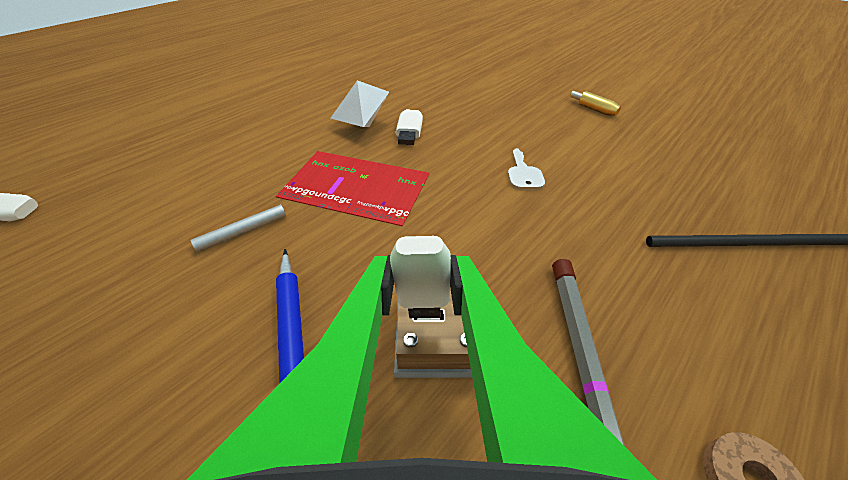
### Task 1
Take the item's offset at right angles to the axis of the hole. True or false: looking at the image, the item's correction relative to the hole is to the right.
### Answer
True

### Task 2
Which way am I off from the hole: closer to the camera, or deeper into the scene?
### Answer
Closer to the camera.

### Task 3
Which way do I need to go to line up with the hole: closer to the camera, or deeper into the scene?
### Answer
Deeper into the scene.

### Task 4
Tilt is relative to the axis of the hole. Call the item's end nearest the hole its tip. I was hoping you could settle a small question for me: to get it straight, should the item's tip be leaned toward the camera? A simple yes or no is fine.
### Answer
Yes

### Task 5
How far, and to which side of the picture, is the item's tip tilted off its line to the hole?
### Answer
3° to the right
